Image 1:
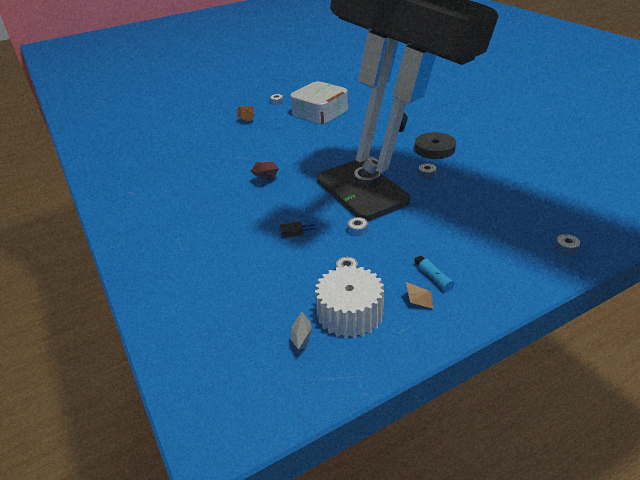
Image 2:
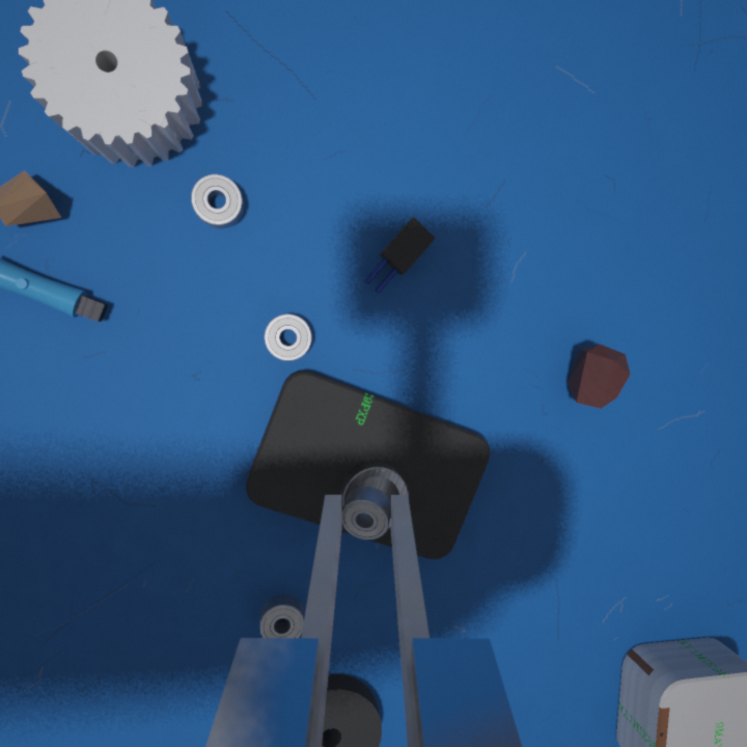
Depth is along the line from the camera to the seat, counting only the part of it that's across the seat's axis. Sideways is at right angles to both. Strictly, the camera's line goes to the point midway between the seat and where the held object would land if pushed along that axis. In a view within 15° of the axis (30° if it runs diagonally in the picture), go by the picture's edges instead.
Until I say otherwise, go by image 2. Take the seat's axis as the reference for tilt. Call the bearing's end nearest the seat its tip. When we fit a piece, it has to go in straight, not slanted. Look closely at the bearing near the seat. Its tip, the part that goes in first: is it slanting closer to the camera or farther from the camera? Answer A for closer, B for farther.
A

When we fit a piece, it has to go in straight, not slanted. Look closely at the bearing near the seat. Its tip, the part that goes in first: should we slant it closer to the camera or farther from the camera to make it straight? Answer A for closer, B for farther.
B

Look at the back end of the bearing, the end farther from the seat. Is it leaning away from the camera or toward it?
Away

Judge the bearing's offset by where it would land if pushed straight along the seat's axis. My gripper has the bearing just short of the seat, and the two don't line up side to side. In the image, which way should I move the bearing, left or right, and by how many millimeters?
Right, 3.3 mm

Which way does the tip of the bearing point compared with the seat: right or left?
Right

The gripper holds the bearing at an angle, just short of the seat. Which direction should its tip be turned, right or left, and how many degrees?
Left, 25 degrees
